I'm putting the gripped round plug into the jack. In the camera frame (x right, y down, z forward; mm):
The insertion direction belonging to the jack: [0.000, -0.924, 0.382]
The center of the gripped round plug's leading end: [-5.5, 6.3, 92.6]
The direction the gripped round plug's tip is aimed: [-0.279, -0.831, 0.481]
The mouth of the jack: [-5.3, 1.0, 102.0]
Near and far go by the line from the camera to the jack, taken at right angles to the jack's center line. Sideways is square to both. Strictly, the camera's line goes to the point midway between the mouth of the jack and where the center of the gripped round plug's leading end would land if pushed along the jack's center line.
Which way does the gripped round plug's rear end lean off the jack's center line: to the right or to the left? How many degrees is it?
Right, 16 degrees

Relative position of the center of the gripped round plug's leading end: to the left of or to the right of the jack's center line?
Left

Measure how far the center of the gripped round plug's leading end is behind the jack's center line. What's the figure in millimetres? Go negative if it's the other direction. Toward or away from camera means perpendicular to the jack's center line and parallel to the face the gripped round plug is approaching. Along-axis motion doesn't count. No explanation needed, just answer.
-6.5

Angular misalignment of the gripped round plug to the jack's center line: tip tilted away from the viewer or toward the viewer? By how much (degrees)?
Away, 9 degrees
